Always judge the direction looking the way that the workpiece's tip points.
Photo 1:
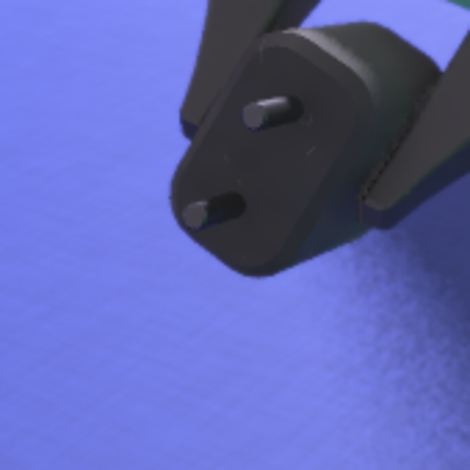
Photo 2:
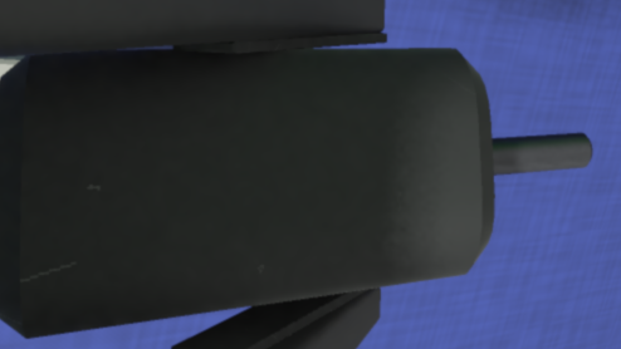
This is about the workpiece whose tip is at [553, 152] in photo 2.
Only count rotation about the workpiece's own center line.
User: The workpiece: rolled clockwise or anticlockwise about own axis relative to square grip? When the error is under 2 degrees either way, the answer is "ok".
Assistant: anticlockwise
